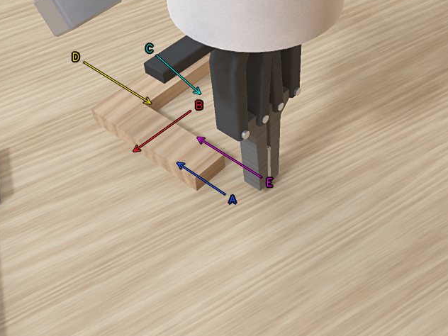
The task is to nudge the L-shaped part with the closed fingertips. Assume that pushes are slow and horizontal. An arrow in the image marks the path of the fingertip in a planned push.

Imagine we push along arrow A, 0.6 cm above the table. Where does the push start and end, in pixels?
From [224, 194] to [177, 163]

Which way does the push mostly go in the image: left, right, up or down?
left

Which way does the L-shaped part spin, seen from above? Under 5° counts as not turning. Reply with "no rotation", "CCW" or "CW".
CW
